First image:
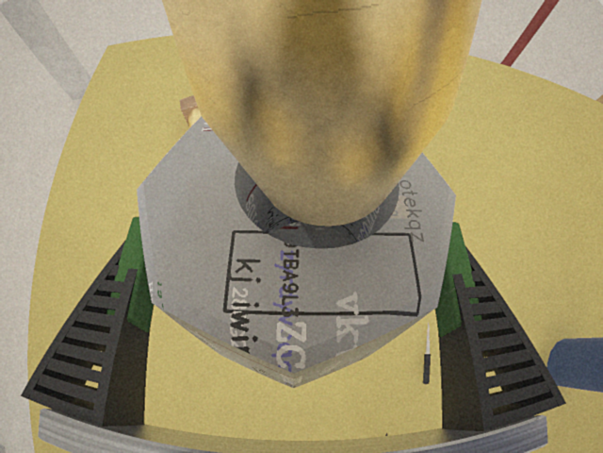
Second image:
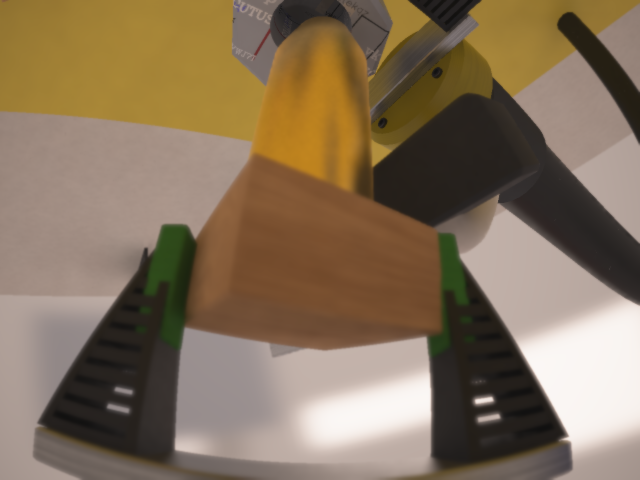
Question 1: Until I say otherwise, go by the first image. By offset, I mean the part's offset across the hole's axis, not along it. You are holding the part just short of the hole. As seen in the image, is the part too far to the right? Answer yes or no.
Yes

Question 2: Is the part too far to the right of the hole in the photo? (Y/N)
Y

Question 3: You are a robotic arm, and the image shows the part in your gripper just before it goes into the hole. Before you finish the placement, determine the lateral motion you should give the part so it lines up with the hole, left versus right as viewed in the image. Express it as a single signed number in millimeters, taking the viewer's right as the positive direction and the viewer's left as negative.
-1 mm

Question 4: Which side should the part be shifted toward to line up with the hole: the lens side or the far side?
the far side

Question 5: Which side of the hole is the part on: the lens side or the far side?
the lens side

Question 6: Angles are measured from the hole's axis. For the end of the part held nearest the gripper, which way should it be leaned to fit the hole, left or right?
right

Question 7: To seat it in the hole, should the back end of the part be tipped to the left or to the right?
right

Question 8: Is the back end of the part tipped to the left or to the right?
left
